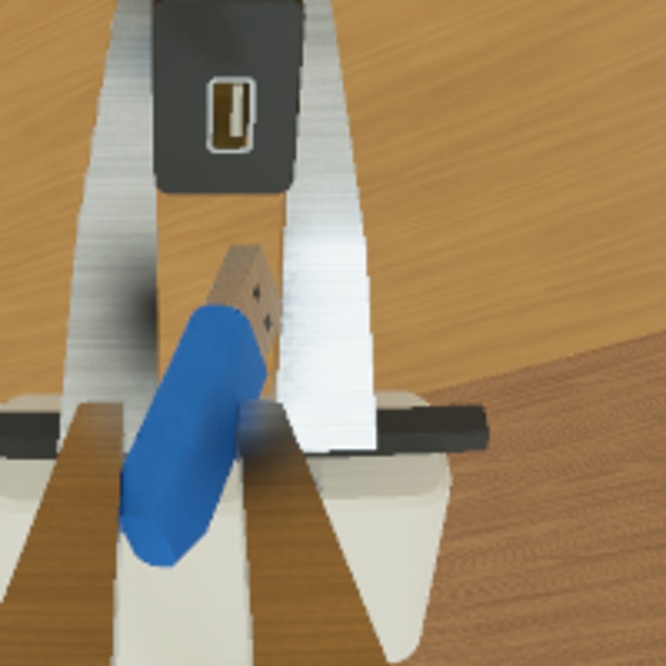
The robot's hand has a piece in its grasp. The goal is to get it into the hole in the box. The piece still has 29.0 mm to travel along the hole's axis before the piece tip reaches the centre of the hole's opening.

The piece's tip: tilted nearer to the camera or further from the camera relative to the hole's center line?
further
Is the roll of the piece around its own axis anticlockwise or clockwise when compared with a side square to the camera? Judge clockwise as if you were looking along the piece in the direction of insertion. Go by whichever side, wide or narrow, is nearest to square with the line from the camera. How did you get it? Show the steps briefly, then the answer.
Across its tip, its midline runs from (241, 277) to (274, 277)
Square to the camera, that would run from (241, 271) to (274, 284)
So it's rolled about 31° anticlockwise
Answer: anticlockwise
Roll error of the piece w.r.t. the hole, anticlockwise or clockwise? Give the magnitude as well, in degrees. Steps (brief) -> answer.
Across its tip, its midline runs from (241, 277) to (274, 277)
Matched to the hole, that would run from (241, 273) to (274, 281)
So it's rolled about 18° anticlockwise
Answer: anticlockwise, 18°
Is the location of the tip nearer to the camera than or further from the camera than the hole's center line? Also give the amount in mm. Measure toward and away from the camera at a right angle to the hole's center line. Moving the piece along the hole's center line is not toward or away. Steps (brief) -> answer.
Tip at (258, 277), hole at (230, 115)
Gap along the axis ≈ 29.0 mm
Pushed straight in, it lands at (248, 129)
Its miss has a component of 15.0 px further from the camera
Scale that way ≈ 5.21 px/mm
Offset = 15.0 / 5.21 = 2.9 mm
Answer: further, 2.9 mm
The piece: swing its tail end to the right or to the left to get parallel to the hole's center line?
right
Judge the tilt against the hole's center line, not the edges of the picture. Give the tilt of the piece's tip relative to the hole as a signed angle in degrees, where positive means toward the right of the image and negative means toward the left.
+19°
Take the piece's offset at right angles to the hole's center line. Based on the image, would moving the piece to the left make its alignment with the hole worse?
No
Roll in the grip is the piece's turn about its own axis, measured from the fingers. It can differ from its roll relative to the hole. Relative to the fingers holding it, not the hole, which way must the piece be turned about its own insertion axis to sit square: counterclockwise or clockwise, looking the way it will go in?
Clockwise
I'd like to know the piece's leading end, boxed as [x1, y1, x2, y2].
[229, 242, 285, 311]
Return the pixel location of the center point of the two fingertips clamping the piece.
(180, 417)
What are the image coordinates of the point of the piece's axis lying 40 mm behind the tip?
(156, 521)
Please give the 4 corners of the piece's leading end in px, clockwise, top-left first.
(229, 243), (262, 242), (285, 311), (253, 310)
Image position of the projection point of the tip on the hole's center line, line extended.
(238, 263)
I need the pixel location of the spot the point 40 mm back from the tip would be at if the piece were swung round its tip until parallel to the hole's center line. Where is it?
(274, 543)
